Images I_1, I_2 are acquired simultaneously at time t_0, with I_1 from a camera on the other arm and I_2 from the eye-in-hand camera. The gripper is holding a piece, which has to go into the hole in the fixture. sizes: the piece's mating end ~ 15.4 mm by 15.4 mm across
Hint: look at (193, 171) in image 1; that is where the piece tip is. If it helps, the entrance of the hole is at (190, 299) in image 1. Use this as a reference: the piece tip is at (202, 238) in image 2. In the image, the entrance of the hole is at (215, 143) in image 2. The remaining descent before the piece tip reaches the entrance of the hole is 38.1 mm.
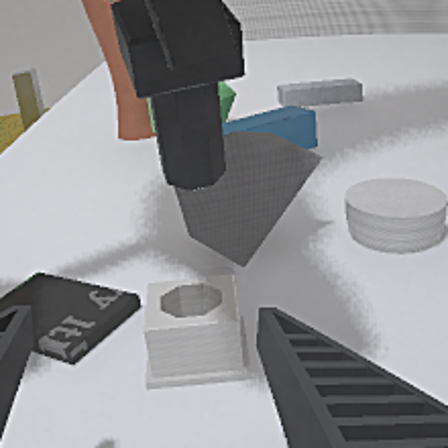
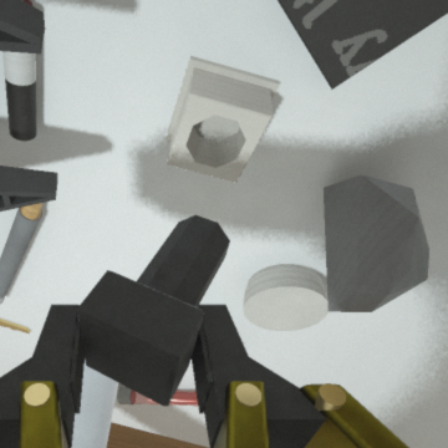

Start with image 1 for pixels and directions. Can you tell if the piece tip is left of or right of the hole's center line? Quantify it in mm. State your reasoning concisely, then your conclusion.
Tip at (193, 171), hole at (190, 299)
Gap along the axis ≈ 38.1 mm
Pushed straight in, it lands at (209, 297)
Its miss has a component of 19.2 px right
Scale that way ≈ 3.52 px/mm
Offset = 19.2 / 3.52 = 5.5 mm
Final answer: 5.5 mm right

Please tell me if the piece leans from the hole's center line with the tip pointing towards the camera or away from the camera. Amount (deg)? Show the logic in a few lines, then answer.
If it were straight, the piece would be seen about 71° from end-on
It's seen about 51° from end-on
Its rear end leans 71 - 51 = 20° towards the camera, so its tip points away from the camera
Final answer: 20° away

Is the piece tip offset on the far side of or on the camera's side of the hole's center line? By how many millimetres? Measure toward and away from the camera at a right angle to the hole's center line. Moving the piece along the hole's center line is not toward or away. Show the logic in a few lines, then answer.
Image 1: tip at (193, 171), hole at (190, 299)
Image 2: tip at (202, 238), hole at (215, 143)
Let g be the gap along the axis, d the offset away from image 1's camera, and s the offset to the right in image 1
s ≈ 5.5 mm
In image 1 it looks 32.7 mm out along the axis: 0.86 g + 0.51 d - 0.01 s = 32.7
In image 2 it looks -1.5 mm across the axis (right is positive): 0.97 d - 0.26 s = -1.5
Solving: g = 38.1 mm, d = -0.1 mm
Final answer: 0.1 mm to the camera's side
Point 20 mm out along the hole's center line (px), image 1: (181, 236)
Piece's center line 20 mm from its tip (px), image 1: (185, 106)
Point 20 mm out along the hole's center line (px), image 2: (212, 182)
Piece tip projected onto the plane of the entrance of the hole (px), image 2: (209, 157)

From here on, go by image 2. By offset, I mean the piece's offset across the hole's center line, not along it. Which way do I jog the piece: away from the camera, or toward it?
toward

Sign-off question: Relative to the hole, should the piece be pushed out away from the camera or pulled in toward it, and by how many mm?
In toward the camera, 5.3 mm
